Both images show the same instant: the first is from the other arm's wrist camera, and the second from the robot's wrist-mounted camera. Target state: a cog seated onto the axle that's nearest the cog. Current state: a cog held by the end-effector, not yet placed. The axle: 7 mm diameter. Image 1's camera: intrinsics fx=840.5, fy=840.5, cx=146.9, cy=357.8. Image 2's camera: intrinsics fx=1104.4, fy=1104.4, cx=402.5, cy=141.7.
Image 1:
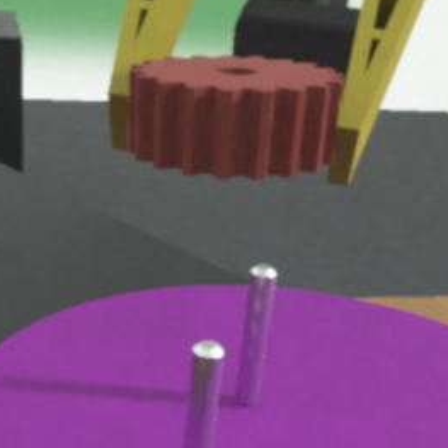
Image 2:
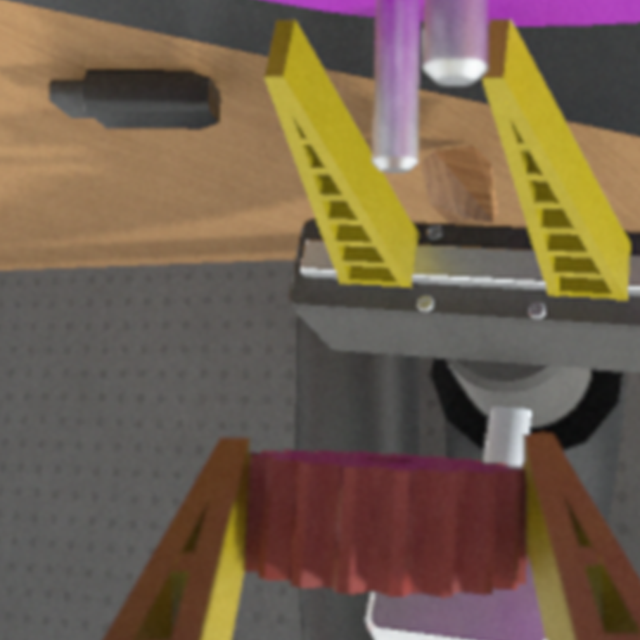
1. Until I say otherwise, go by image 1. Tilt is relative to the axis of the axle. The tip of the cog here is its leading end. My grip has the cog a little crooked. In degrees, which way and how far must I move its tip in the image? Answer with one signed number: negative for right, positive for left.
2°
